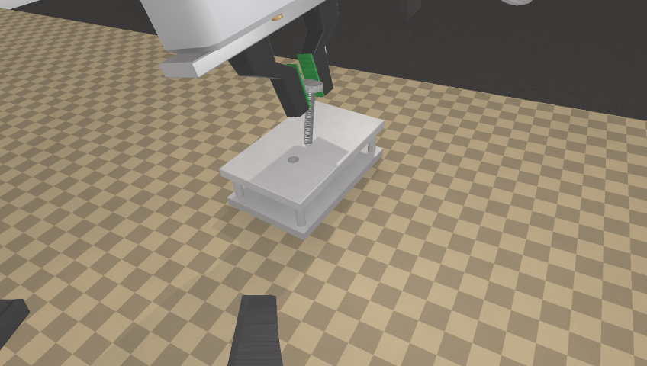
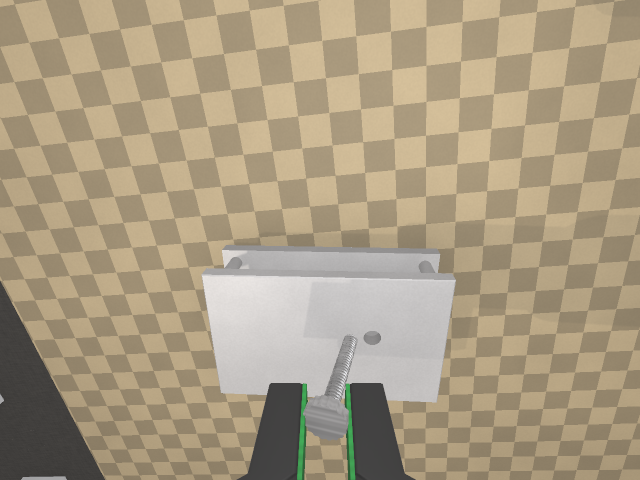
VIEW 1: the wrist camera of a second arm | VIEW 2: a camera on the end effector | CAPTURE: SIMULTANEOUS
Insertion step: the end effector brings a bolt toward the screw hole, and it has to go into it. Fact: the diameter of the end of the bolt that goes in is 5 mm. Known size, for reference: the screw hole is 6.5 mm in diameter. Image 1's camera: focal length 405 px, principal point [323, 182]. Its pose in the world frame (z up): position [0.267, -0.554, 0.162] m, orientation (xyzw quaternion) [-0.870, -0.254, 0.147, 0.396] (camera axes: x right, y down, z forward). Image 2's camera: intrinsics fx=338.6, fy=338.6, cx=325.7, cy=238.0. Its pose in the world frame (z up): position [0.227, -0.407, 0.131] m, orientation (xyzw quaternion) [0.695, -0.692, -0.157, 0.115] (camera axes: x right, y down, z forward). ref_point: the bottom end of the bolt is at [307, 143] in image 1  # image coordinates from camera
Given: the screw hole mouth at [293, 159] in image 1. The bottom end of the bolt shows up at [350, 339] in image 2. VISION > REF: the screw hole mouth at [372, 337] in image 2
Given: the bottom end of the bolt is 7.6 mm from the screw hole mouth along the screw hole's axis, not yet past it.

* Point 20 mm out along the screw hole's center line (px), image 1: [289, 129]
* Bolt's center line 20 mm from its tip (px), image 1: [309, 109]
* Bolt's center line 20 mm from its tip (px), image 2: [337, 382]
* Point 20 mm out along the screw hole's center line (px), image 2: [376, 378]
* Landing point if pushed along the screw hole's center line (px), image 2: [350, 326]
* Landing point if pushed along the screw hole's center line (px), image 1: [308, 154]
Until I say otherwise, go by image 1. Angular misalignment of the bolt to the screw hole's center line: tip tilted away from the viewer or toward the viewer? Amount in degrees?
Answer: 9 degrees toward
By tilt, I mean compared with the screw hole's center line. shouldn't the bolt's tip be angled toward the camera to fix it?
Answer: no
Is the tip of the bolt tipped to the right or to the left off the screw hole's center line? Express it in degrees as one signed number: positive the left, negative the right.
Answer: 8
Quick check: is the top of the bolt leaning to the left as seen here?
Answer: No.
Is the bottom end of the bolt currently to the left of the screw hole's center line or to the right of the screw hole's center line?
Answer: Right
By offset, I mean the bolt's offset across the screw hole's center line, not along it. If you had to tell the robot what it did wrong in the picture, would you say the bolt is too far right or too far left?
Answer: I'd say it's too far right.
